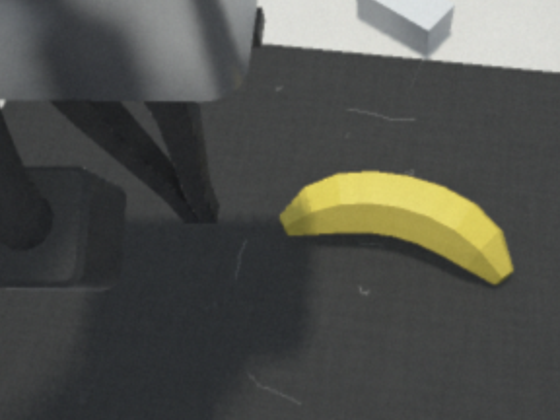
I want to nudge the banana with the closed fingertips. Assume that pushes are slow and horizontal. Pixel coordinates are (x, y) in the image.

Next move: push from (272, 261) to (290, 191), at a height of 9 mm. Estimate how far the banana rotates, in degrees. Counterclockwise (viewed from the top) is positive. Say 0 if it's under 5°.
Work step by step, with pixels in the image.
In the image, it goes mostly up.
The center of mass is at (399, 214). Projected to the push's height, it's at (399, 219).
The push's line passes left of the center of mass.
Pushing up, left of the center of mass, turns it clockwise.
Answer: -22
